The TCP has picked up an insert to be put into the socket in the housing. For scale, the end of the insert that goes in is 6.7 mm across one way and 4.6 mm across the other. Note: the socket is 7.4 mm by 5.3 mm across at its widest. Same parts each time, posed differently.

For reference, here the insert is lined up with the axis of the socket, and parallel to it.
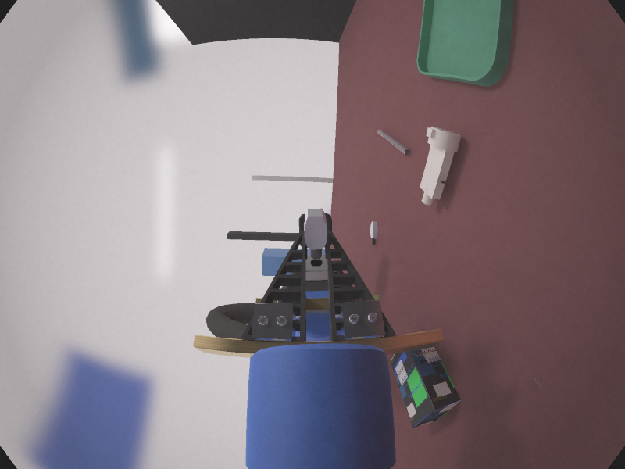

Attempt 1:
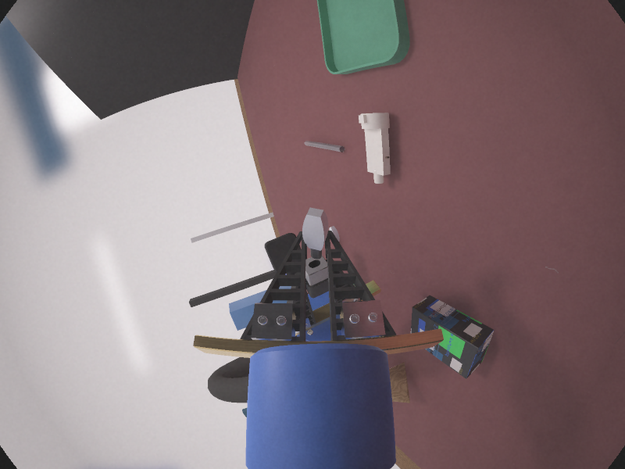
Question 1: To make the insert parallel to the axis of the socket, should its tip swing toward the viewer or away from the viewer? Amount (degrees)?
Toward, 7°

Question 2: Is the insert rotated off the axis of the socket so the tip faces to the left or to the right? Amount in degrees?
Left, 4°

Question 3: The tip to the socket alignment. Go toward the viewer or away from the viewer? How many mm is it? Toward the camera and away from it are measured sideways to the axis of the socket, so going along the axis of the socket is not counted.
Toward, 0.6 mm

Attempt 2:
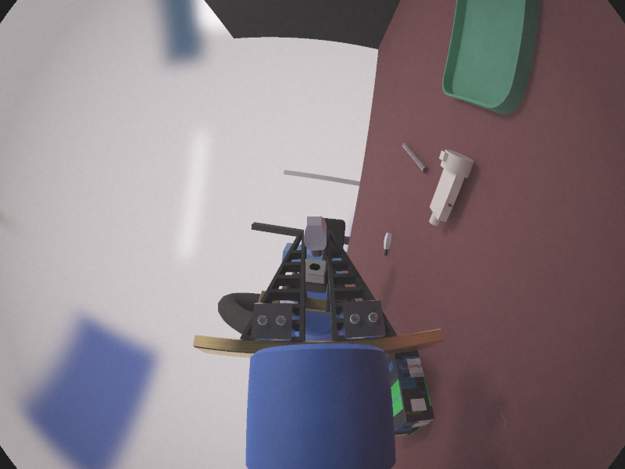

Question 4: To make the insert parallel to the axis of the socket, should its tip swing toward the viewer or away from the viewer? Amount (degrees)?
Toward, 10°

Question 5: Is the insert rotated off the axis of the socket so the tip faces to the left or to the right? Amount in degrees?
Right, 2°

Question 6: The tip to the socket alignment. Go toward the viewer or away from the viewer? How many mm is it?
Away, 3.5 mm

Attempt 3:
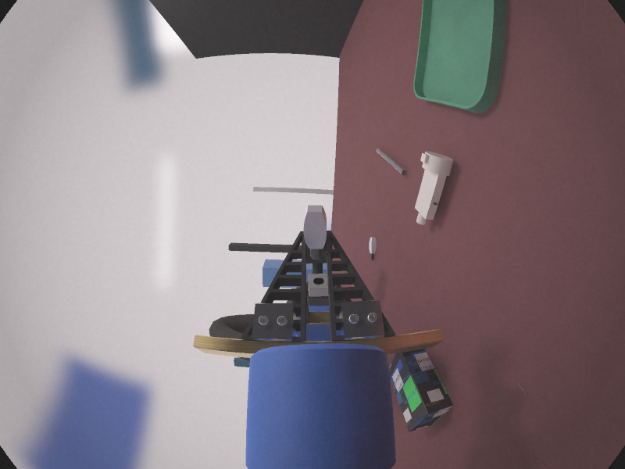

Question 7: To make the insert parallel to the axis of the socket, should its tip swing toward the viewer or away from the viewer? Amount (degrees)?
Away, 2°

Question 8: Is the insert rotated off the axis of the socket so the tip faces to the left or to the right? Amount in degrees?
0°

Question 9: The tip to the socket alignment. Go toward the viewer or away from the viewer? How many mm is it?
Away, 0.9 mm

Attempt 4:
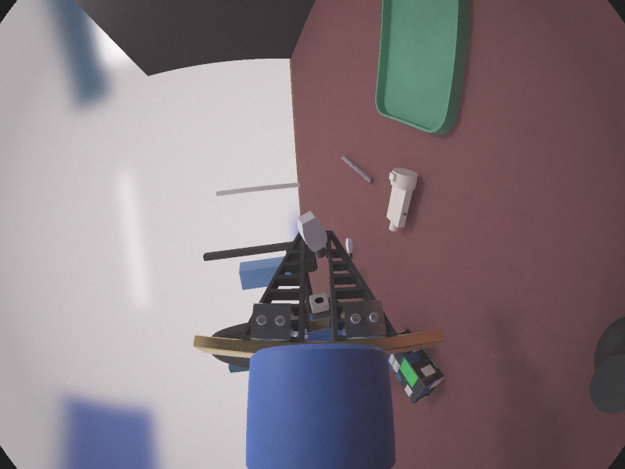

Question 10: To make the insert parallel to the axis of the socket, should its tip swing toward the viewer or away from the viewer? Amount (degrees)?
Toward, 6°

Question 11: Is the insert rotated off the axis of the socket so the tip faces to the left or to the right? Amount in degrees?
Right, 12°

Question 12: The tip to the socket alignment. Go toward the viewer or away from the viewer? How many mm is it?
Toward, 0.6 mm
